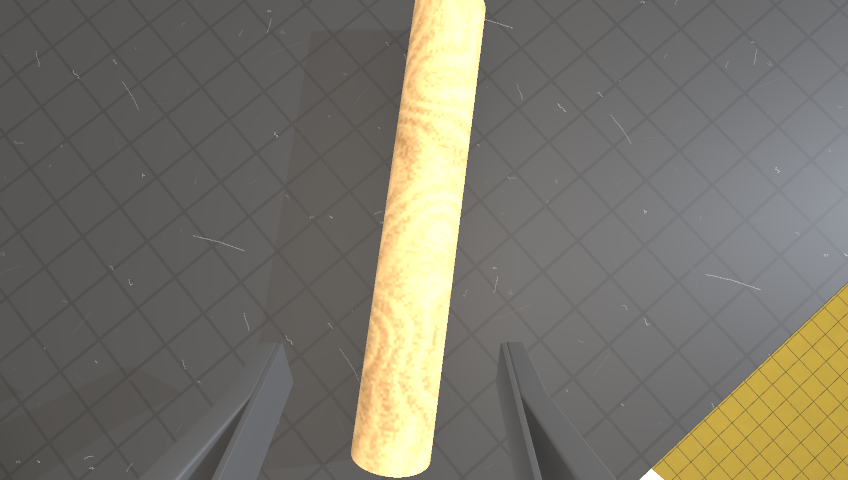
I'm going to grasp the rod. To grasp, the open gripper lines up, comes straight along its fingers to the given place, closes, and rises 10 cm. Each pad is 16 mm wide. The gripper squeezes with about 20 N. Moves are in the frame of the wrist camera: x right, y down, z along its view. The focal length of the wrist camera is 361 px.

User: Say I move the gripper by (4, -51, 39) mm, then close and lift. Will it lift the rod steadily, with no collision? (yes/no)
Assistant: no

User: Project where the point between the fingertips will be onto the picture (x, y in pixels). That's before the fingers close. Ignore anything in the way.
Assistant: (412, 199)
